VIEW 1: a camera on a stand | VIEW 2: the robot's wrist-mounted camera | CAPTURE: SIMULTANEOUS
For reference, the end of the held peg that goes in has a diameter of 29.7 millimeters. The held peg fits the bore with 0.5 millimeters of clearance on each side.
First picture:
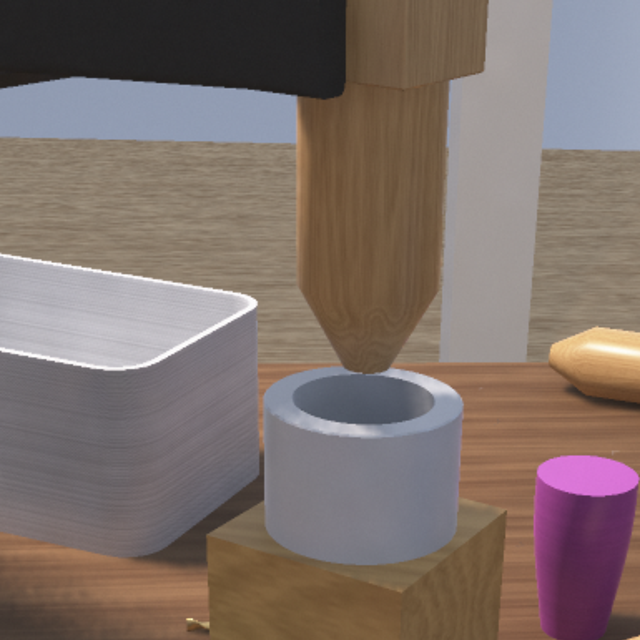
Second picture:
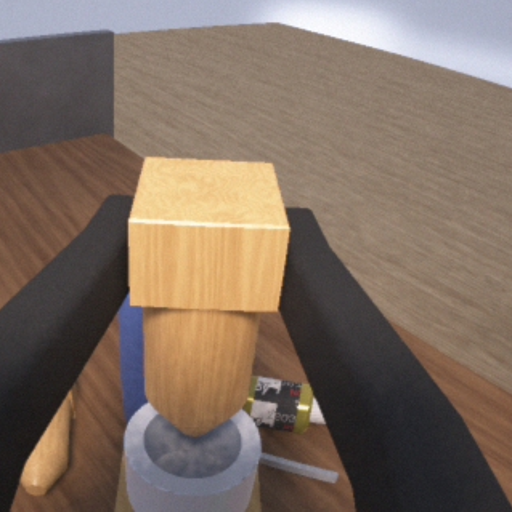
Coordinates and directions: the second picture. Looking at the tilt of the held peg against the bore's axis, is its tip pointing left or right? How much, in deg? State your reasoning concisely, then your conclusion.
Tip at (194,424)
50 mm back along its center line: (202,300)
If it were straight, that would be at (203,301)
The difference has a component of 1.0 px left
At about 3.99 px/mm, that's 1.0 / 3.99 = 0.3 mm
Its rear end leans asin(0.3 / 50) = 0° that way
Answer: 0 deg
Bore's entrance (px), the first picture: (363,398)
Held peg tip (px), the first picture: (366,366)
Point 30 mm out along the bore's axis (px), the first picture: (366,260)
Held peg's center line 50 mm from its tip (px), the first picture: (372,123)
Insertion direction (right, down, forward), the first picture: [-0.05, 0.88, 0.47]
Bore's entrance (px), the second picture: (192,439)
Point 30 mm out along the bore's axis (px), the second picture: (197,376)
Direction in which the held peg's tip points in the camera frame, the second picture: [-0.05, 0.94, 0.34]
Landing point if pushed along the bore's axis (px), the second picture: (193,438)
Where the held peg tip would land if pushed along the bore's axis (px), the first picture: (365,399)
